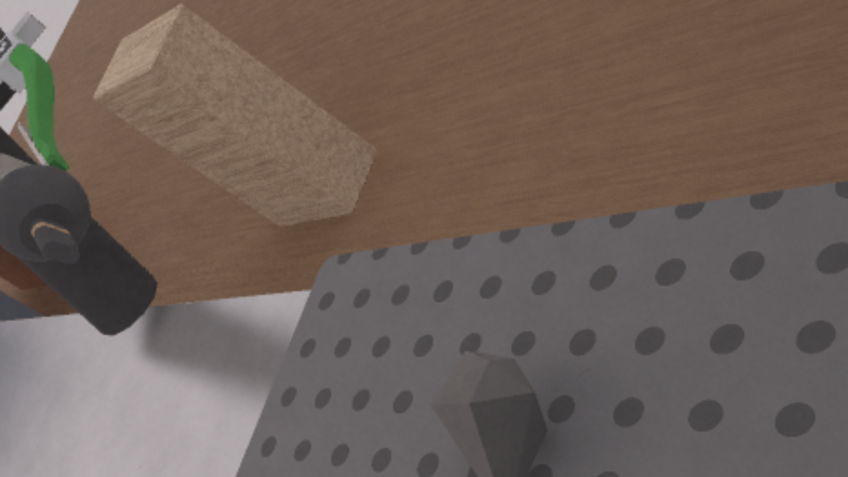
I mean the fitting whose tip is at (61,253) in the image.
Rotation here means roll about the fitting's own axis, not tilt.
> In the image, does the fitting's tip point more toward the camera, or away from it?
toward

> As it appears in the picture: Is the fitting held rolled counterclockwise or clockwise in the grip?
counterclockwise
